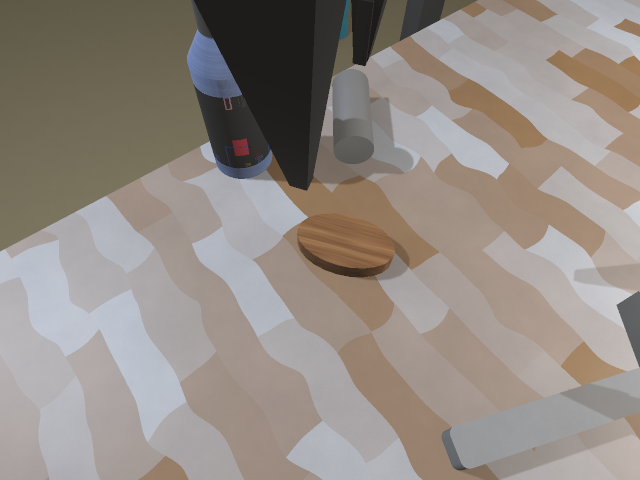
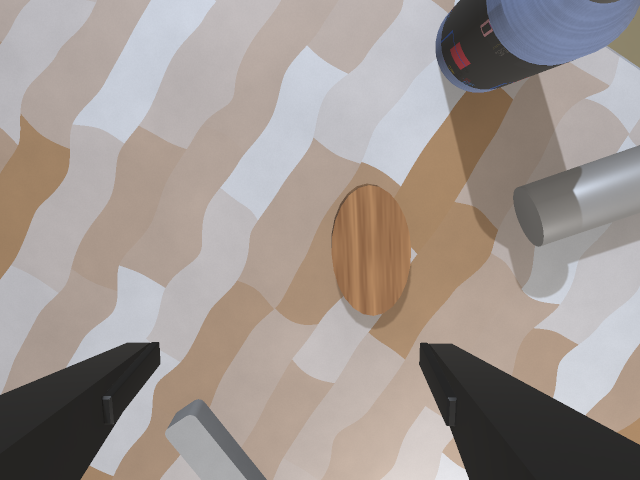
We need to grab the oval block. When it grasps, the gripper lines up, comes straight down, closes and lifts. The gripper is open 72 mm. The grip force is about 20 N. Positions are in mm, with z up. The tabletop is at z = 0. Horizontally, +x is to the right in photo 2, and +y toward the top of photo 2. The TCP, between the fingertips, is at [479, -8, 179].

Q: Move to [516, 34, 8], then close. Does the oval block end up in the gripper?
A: No.

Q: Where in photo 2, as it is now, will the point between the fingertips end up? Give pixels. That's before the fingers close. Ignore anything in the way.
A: [371, 173]

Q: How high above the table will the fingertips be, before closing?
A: 8 mm
